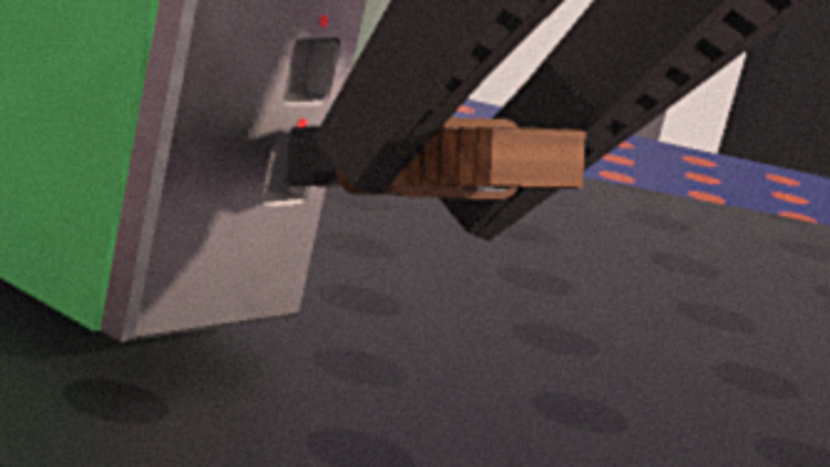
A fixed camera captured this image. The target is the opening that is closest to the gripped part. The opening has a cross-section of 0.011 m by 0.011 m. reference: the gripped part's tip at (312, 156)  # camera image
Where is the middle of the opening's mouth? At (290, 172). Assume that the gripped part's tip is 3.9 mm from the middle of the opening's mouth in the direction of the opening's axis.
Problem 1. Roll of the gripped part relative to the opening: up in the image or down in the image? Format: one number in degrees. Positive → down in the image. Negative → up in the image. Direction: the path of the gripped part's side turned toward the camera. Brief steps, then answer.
Across its tip, its midline runs from (311, 184) to (313, 128)
Matched to the opening, that would run from (312, 184) to (313, 128)
So it's rolled about 1° up in the image
=> -1
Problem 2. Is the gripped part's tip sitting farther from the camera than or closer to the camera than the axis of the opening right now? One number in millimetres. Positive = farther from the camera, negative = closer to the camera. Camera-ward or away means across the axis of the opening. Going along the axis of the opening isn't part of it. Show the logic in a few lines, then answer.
Tip at (312, 156), opening at (290, 172)
Gap along the axis ≈ 3.9 mm
Pushed straight in, it lands at (296, 150)
Its miss has a component of 3.5 px closer to the camera
Scale that way ≈ 3.65 px/mm
Offset = 3.5 / 3.65 = 1.0 mm
=> -1.0
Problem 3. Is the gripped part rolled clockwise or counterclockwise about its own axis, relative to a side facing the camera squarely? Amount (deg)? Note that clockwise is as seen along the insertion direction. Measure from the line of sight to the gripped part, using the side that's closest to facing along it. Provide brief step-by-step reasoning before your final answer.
Across its tip, its midline runs from (311, 184) to (313, 128)
Square to the camera, that would run from (312, 184) to (313, 128)
So it's rolled about 1° clockwise
=> clockwise, 1 deg
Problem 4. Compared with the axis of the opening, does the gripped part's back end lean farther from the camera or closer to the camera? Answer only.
closer
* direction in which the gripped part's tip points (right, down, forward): [-0.41, -0.07, 0.91]
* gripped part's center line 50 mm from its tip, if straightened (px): (548, 253)
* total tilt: 24 deg
